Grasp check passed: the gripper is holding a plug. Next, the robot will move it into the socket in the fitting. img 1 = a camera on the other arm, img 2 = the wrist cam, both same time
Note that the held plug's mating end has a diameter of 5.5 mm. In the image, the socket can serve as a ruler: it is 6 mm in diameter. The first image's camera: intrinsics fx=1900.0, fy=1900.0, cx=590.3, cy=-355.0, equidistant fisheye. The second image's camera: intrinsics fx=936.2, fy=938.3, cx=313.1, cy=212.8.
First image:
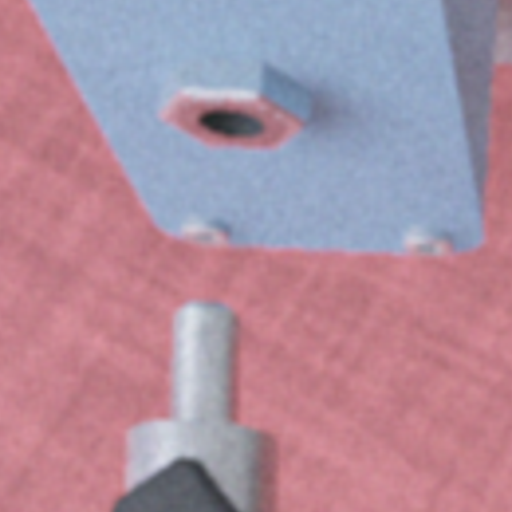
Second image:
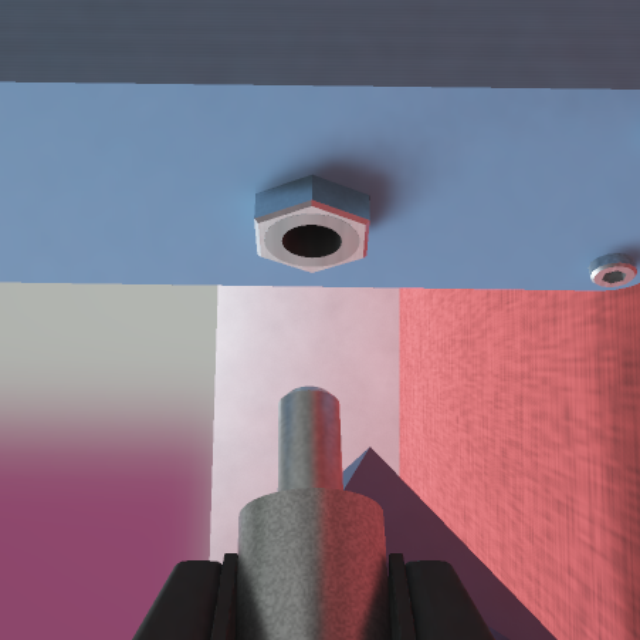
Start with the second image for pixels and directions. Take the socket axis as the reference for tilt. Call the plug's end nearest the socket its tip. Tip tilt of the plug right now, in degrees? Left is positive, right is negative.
+2.2°
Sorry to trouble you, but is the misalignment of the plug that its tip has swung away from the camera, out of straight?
Yes
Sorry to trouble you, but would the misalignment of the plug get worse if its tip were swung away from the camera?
Yes
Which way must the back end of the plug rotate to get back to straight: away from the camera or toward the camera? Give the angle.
Away from the camera, 3.9°
